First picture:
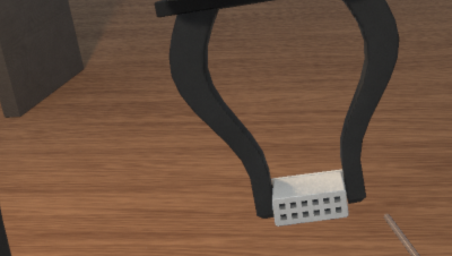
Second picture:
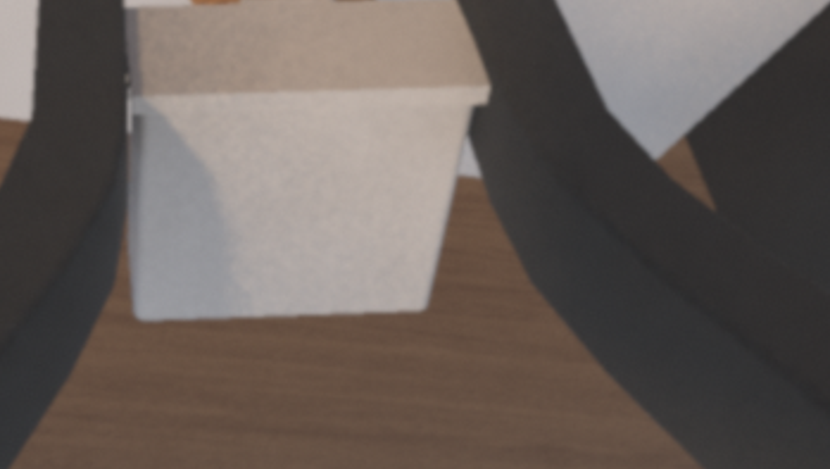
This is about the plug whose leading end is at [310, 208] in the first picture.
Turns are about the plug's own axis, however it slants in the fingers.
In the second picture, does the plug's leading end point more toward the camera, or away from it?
away
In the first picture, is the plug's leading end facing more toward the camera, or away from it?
toward
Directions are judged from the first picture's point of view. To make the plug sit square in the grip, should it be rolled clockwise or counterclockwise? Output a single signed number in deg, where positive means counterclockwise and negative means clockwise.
+2
